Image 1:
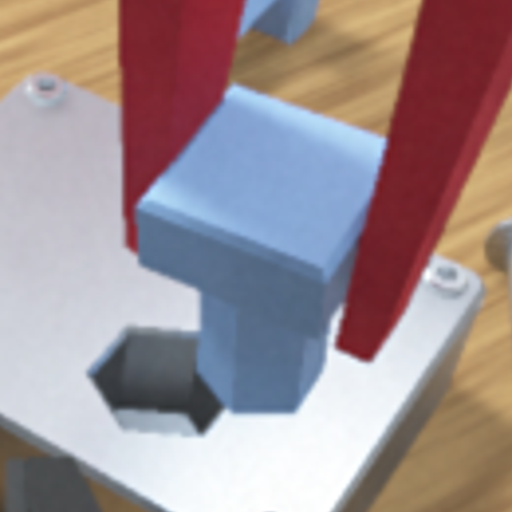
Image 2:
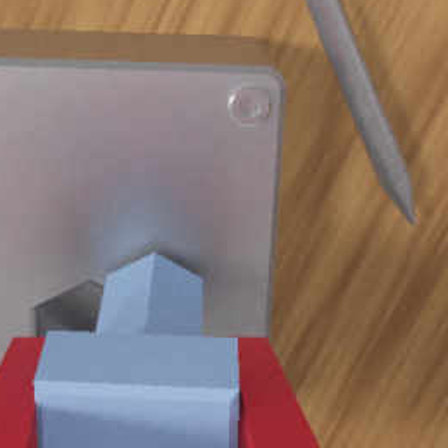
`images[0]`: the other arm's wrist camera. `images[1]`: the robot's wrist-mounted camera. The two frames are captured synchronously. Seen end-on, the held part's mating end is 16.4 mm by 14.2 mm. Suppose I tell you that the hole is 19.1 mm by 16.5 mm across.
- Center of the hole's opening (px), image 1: [164, 379]
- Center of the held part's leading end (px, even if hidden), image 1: [260, 372]
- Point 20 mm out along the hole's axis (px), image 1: [183, 274]
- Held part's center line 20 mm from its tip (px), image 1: [269, 271]
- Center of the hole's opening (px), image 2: [88, 342]
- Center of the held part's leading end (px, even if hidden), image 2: [154, 299]
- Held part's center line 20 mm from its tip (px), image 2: [145, 383]
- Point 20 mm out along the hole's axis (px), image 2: [81, 418]
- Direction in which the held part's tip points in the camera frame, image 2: [0.07, -0.30, 0.95]
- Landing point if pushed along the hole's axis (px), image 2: [154, 296]
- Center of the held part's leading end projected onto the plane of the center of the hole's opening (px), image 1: [259, 377]

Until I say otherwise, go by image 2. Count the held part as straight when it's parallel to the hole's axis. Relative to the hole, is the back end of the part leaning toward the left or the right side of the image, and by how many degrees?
Toward the left side, 4 degrees

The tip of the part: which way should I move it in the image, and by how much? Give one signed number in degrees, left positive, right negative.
4°

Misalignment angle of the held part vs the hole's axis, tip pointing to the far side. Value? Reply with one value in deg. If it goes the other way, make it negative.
-6

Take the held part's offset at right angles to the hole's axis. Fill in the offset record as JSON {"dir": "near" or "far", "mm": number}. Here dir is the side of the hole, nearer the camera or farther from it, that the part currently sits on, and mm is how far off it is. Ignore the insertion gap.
{"dir": "near", "mm": 8}

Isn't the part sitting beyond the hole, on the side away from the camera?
No

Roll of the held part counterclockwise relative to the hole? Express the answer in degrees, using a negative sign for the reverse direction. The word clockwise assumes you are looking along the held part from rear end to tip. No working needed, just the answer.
2

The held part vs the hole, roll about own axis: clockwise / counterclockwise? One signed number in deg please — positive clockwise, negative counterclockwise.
-2

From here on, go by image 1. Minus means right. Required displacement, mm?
12 mm

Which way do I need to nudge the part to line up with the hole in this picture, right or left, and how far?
Left, 12 mm

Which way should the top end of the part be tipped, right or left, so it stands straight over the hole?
It should be tipped right.
